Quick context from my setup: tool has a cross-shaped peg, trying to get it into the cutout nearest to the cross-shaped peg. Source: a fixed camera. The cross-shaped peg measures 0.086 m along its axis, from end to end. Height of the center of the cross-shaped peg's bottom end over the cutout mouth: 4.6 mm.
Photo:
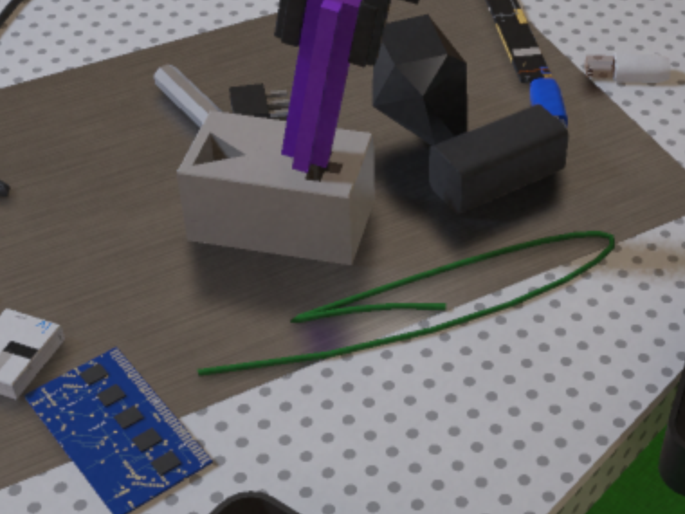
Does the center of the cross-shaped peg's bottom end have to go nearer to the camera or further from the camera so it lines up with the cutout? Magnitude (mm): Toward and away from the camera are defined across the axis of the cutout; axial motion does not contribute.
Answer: 1.3 mm nearer
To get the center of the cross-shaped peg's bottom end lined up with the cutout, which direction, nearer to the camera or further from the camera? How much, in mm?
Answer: 1.3 mm nearer
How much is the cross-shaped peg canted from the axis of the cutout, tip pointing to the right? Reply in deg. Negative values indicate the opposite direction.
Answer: -10.8
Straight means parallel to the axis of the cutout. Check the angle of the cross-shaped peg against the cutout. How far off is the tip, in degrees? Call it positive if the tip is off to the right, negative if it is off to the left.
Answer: -10.8°
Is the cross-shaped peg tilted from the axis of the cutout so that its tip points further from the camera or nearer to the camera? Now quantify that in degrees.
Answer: 3.3° further
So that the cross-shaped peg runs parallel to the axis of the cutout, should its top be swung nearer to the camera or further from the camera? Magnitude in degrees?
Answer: 3.3° further
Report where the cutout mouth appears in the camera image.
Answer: (318, 165)
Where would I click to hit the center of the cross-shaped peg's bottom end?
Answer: (305, 156)
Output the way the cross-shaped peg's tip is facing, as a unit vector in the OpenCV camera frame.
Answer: [-0.23, 0.69, 0.69]
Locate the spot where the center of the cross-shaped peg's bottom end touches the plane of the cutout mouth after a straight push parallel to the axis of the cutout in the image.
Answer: (306, 164)
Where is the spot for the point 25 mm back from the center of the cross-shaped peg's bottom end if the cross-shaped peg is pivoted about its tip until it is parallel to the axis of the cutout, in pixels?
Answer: (302, 110)
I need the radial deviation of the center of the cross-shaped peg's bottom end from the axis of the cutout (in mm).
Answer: 5.5
